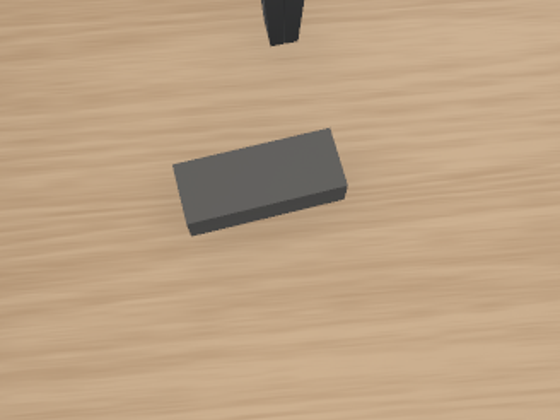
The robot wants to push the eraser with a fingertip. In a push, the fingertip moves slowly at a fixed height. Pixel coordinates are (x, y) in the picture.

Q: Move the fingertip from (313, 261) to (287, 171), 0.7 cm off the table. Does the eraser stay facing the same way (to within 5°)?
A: No.
